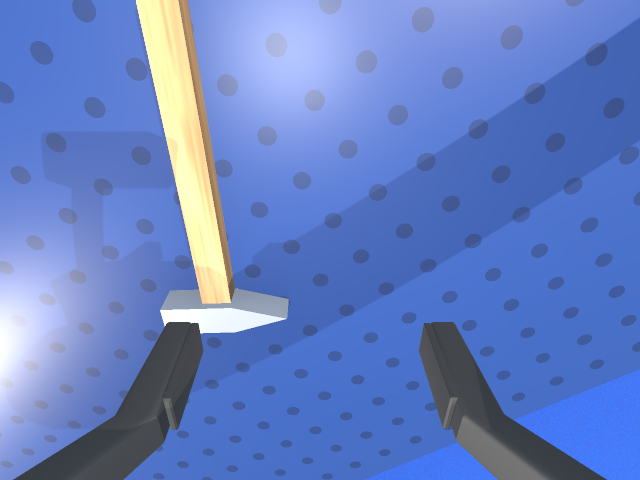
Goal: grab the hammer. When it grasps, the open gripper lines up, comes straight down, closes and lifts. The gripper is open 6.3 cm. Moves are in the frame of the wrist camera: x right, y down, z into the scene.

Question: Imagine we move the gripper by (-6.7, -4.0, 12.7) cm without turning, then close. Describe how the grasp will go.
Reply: It's held firmly, and lifts cleanly.

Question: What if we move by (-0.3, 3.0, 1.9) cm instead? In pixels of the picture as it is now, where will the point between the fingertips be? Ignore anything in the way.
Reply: (303, 414)

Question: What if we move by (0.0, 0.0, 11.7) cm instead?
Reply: (315, 287)

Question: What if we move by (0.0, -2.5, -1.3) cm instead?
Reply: (310, 250)
